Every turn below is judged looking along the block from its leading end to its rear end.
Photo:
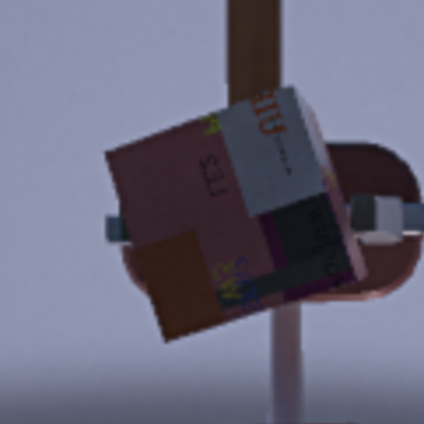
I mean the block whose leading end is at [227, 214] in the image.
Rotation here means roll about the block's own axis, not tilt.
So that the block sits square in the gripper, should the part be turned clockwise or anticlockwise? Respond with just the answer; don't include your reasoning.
Clockwise

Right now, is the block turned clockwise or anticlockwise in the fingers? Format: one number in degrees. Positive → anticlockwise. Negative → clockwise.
16
